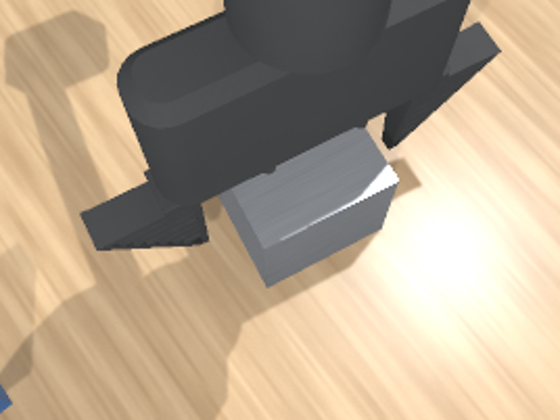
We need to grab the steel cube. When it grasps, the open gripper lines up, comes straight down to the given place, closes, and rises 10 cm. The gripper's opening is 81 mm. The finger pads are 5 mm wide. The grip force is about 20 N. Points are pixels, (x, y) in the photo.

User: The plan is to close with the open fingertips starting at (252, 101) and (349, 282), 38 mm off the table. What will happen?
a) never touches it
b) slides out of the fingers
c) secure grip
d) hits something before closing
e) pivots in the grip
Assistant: c
